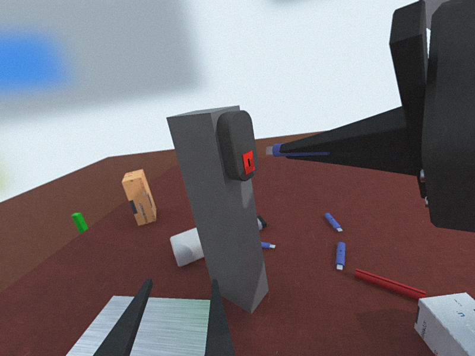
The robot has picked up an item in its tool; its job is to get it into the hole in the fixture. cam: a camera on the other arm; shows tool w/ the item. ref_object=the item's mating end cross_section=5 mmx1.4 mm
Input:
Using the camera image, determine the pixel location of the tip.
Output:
[266, 150]
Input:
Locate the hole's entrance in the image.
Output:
[249, 162]
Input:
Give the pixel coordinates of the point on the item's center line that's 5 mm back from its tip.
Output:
[273, 150]
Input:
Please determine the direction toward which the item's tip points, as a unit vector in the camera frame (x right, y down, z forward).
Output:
[-0.74, -0.04, 0.68]
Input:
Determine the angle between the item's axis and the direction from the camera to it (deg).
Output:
55
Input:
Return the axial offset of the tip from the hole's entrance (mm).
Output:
10.4
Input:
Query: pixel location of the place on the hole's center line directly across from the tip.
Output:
[262, 163]
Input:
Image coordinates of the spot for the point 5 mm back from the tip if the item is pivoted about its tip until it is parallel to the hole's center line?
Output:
[273, 151]
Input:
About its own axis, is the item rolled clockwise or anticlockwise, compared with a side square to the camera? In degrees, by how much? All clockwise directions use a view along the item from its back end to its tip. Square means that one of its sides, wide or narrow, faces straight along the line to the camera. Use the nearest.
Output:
Hard to tell from this view: somewhere between 16 degrees clockwise and 36 degrees anticlockwise. I'd look again from closer, or from another side.
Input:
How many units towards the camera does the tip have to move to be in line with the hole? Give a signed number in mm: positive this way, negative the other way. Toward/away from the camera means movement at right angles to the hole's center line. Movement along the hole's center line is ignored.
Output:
4.4
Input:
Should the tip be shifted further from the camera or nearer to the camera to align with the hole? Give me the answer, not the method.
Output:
nearer
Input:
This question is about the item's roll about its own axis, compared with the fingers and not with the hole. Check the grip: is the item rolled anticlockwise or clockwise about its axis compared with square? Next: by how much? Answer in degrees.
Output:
Unclear from this view: probably between 9 degrees clockwise and 44 degrees anticlockwise. A closer look or another angle would help.
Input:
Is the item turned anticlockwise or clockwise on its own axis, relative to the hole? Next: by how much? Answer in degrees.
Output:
Hard to tell from this view: somewhere between 57 degrees clockwise and 4 degrees clockwise. I'd look again from closer, or from another side.
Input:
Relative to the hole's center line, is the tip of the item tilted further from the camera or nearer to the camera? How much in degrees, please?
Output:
Hard to tell from this view: somewhere between 6 degrees nearer and 26 degrees further. A closer look or another angle would help.
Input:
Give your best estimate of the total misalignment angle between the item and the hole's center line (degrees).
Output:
5
